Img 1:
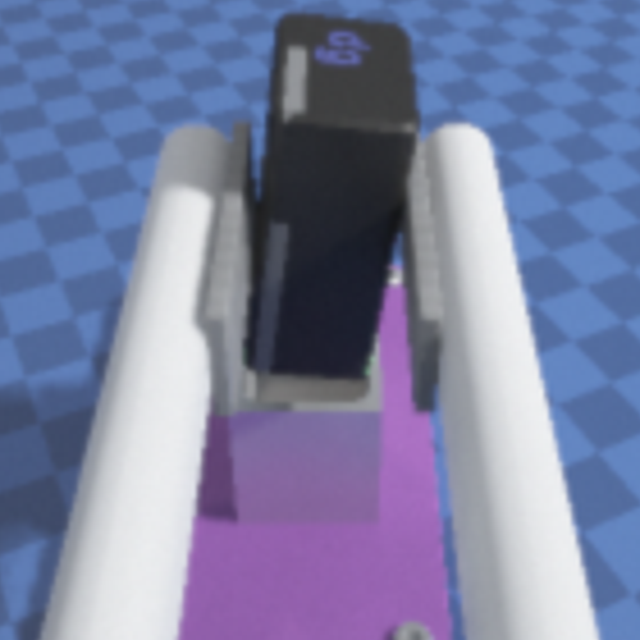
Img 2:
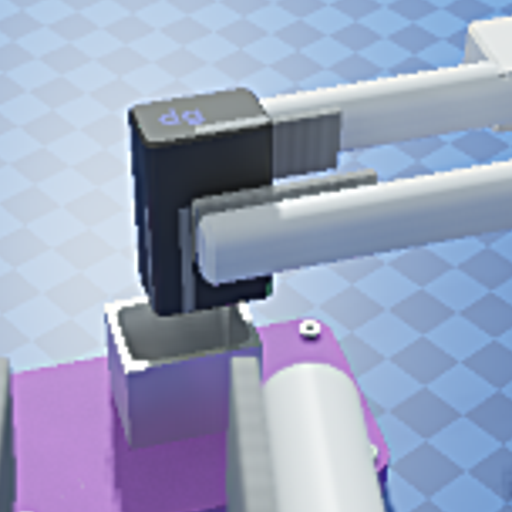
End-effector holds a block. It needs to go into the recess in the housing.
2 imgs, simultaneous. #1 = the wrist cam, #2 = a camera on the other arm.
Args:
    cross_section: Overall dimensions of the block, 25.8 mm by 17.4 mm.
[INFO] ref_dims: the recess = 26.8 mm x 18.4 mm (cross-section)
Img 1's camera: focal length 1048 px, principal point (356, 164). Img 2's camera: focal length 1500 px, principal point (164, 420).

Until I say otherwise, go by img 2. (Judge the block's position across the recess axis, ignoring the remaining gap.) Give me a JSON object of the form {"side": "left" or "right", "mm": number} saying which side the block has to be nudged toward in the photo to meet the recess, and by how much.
{"side": "left", "mm": 5}

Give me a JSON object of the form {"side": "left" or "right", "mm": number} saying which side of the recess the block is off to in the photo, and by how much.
{"side": "right", "mm": 5}

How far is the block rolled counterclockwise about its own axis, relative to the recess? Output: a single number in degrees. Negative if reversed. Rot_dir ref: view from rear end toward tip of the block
0

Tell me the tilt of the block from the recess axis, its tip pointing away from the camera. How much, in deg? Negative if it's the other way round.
-7

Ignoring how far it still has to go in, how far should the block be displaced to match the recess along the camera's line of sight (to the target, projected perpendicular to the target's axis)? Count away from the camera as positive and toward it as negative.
-1 mm

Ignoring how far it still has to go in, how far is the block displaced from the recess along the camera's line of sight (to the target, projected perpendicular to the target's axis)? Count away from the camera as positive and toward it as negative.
+1 mm

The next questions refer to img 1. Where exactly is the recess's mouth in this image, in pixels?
(307, 335)

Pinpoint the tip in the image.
(307, 313)

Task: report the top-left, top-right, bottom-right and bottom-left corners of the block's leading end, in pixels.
(256, 253), (360, 263), (364, 381), (245, 371)

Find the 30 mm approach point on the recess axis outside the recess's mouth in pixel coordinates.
(304, 172)

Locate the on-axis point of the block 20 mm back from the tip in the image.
(324, 201)

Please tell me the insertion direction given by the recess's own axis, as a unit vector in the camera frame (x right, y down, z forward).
[-0.01, 0.82, 0.57]

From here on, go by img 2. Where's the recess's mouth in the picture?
(182, 324)

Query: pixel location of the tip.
(205, 287)

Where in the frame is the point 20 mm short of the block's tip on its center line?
(202, 206)

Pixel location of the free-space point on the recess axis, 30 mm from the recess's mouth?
(180, 215)

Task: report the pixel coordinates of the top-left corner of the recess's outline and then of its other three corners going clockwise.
(112, 307), (230, 285), (254, 341), (131, 365)

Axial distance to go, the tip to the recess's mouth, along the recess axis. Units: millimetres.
9 mm

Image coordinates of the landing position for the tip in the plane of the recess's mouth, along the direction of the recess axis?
(205, 319)

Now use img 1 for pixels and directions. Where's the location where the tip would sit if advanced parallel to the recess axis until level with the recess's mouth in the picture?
(308, 360)

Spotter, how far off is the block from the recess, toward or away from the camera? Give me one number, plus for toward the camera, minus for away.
+5 mm

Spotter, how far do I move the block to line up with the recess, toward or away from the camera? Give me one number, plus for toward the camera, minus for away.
-5 mm
